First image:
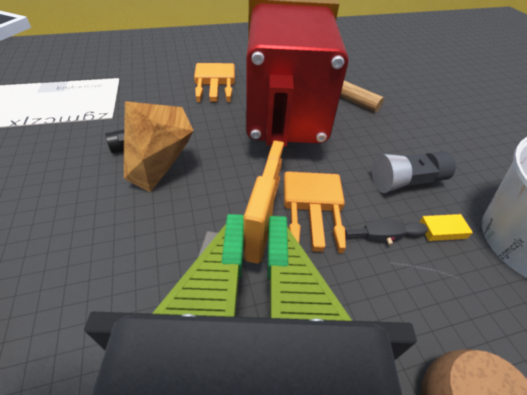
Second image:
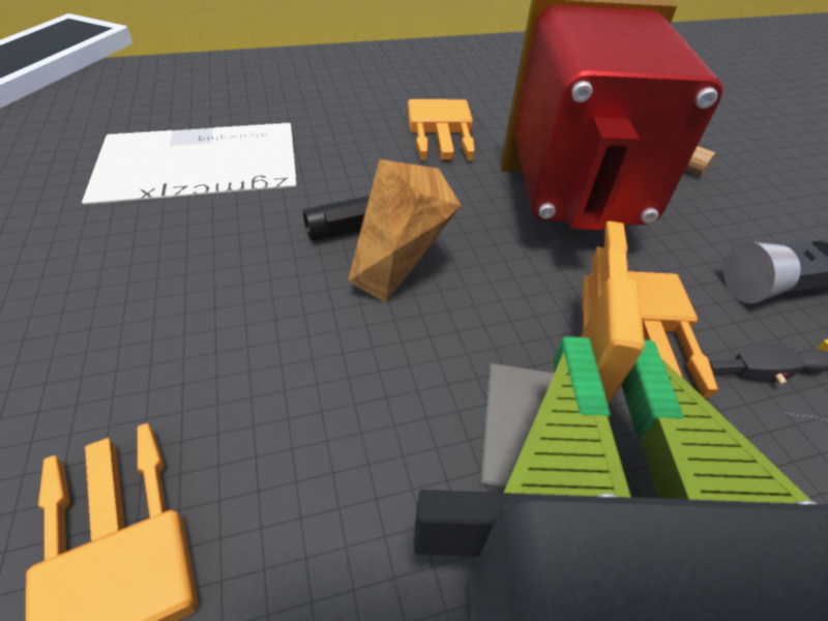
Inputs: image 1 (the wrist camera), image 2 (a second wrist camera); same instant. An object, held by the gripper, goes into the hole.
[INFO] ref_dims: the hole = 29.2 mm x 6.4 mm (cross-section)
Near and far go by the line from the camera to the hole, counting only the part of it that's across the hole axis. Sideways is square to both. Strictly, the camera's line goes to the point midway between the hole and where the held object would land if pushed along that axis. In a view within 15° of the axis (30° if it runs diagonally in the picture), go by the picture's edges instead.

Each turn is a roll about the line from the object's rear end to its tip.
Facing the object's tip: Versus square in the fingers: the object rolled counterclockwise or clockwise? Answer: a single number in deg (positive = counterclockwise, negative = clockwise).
0
